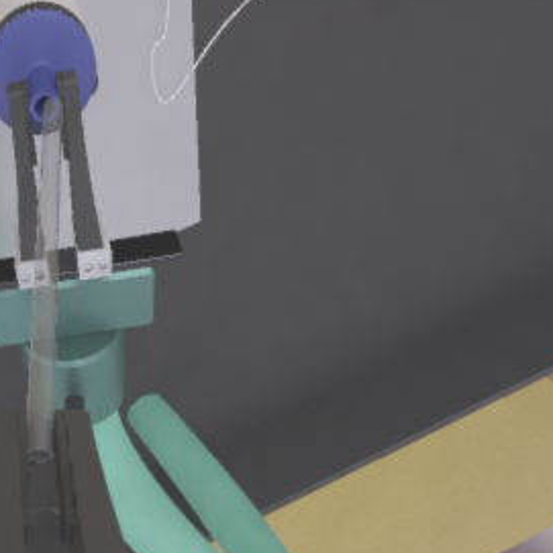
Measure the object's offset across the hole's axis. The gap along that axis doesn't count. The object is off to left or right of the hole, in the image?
Right

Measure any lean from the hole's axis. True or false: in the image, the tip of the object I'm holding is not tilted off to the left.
True

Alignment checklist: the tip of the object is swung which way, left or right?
right

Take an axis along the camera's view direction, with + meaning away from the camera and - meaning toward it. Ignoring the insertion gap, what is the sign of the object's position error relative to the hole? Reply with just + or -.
-

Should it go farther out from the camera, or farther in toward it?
Farther out from the camera, 2 mm.

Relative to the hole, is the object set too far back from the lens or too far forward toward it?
Too far forward toward the lens, 2 mm.

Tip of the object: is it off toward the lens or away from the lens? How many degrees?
Toward the lens, 9°

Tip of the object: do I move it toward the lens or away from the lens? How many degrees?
Away from the lens, 9°

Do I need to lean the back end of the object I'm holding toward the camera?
Yes.
